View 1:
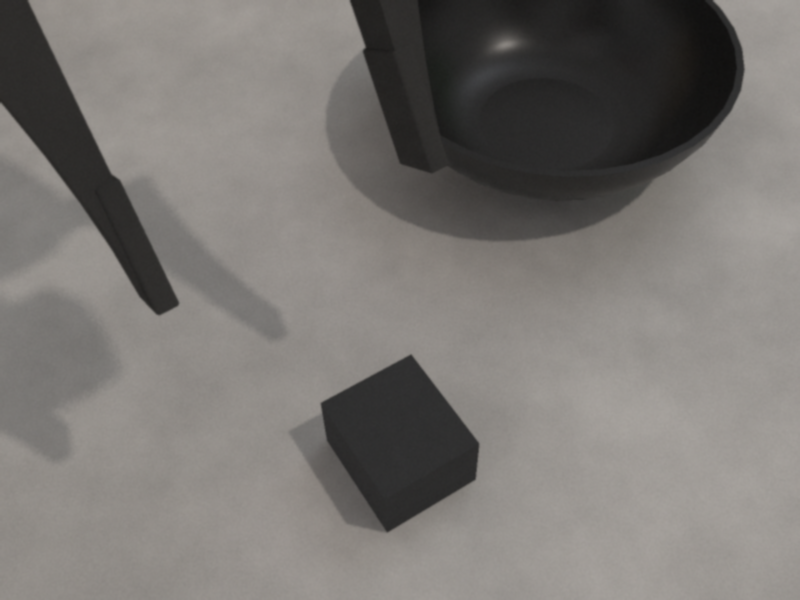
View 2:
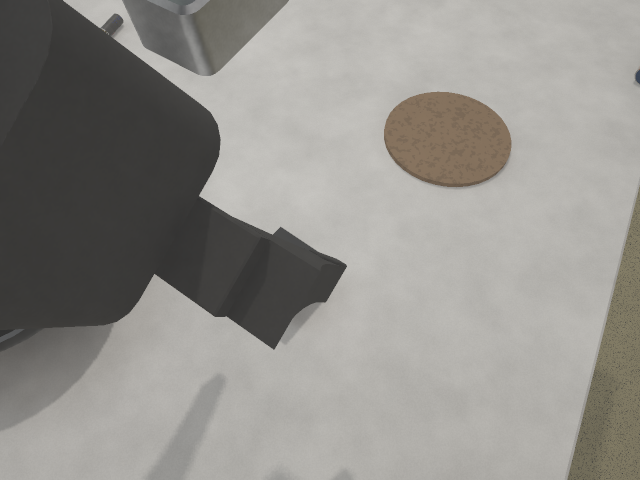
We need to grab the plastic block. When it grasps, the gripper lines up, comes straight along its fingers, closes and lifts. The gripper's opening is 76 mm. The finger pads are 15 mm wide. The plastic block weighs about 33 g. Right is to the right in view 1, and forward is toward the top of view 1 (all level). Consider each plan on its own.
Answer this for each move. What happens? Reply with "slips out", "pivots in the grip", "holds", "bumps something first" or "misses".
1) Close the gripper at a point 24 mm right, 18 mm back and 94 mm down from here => holds
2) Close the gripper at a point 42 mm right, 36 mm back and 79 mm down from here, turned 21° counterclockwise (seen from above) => slips out
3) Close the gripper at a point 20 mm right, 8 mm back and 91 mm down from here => holds
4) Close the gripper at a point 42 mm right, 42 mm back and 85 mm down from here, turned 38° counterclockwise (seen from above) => slips out
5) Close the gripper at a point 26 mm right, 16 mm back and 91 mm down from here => holds
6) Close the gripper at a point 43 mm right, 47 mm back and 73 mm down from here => misses
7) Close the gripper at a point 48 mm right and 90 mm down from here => bumps something first
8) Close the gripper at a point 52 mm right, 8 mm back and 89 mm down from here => bumps something first
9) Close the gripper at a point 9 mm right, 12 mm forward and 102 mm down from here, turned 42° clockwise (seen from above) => bumps something first
